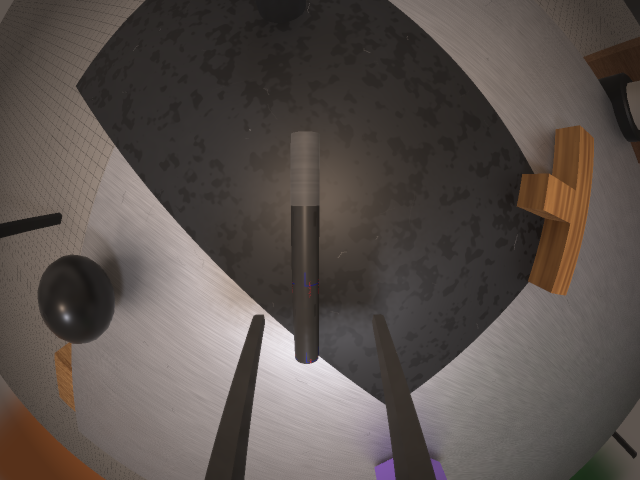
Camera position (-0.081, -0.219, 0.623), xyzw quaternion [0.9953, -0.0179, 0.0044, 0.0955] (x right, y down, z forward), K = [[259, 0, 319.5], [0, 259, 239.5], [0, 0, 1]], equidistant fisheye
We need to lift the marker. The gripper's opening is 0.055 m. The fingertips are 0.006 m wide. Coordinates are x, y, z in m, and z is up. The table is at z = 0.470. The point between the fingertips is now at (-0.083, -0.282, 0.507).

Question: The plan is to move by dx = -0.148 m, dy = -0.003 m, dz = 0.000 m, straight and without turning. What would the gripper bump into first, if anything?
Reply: The ball
